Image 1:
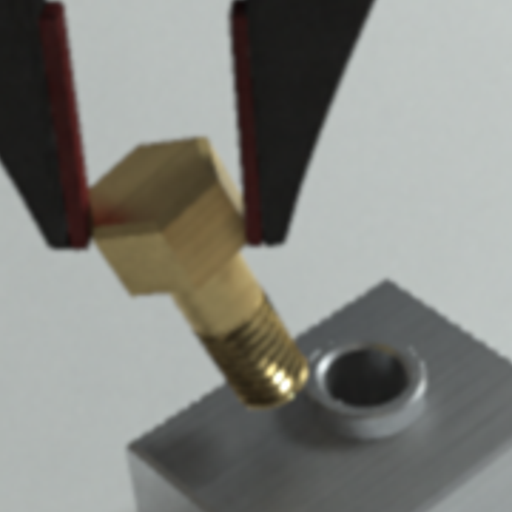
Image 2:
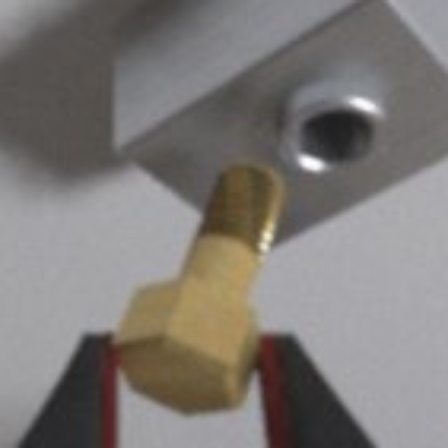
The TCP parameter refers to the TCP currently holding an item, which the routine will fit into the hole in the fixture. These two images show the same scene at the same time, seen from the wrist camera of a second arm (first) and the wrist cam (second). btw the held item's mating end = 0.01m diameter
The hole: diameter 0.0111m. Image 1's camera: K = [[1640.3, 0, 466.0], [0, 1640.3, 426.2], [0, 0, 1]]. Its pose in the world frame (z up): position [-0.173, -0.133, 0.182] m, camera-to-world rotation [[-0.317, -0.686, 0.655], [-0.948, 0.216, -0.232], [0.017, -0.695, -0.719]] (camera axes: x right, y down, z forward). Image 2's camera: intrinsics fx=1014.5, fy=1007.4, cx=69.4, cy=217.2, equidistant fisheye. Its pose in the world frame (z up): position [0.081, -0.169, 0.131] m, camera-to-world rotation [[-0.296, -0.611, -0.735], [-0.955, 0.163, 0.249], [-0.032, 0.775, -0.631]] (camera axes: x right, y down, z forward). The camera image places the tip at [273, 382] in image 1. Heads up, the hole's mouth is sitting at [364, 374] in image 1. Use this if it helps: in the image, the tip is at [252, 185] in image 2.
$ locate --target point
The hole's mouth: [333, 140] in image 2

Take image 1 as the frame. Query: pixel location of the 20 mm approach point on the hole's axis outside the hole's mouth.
[360, 255]
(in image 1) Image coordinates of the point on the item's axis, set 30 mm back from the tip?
[162, 207]
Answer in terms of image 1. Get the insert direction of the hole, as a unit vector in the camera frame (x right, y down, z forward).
[-0.02, 0.69, 0.72]
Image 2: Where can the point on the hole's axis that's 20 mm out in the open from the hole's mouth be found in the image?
[354, 253]
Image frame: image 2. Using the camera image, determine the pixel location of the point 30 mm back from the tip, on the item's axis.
[185, 357]
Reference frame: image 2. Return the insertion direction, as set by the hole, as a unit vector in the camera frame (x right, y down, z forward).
[0.03, -0.77, 0.63]
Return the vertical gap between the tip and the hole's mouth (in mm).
4 mm
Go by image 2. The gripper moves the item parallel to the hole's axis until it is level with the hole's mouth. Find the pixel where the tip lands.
[250, 164]
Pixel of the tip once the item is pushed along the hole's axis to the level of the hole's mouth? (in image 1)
[275, 404]
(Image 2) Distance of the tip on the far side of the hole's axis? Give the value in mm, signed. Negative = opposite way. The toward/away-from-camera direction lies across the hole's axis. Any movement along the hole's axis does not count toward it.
2
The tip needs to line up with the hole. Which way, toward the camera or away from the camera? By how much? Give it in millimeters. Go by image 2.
Toward, 2 mm
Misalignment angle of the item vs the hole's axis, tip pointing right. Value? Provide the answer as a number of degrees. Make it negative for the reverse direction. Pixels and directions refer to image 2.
20
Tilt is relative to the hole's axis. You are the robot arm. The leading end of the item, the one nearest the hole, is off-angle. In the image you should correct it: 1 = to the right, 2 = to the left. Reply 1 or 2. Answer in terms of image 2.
2
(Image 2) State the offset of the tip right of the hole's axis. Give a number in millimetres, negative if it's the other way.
-12
